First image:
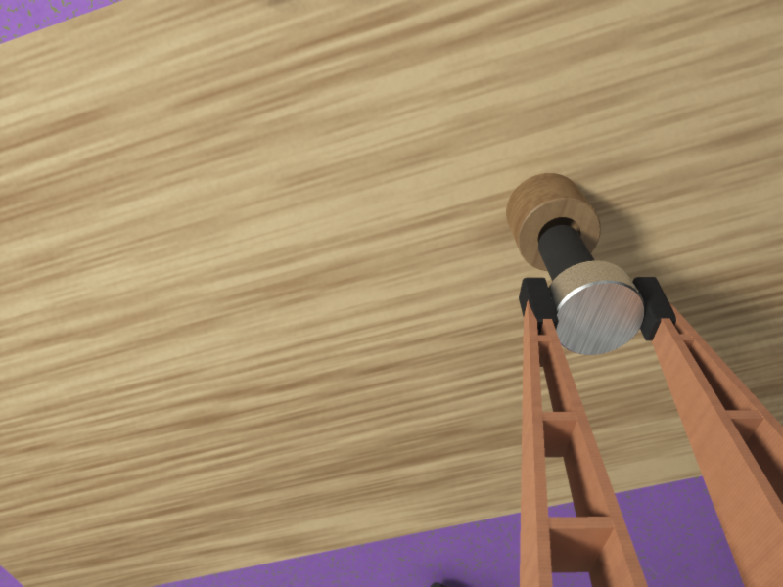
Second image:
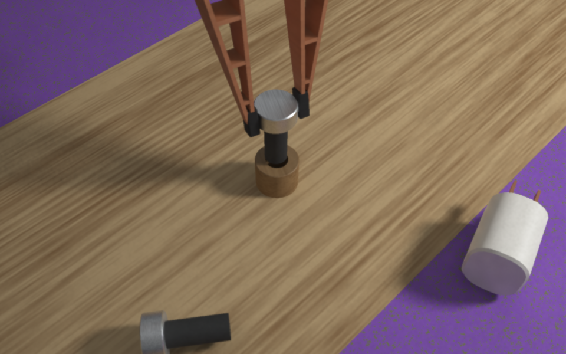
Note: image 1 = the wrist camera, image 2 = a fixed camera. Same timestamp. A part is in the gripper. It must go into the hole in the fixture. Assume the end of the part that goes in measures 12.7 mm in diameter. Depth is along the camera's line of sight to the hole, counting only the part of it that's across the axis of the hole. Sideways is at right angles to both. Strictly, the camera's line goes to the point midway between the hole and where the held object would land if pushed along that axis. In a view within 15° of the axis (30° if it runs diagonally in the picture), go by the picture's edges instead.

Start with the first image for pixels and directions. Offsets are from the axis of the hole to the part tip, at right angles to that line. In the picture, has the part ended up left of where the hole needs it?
Yes

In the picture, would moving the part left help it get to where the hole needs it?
No

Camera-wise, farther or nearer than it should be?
Farther

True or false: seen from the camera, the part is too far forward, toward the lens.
False

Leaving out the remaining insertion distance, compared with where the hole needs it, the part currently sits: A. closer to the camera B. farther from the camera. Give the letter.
B
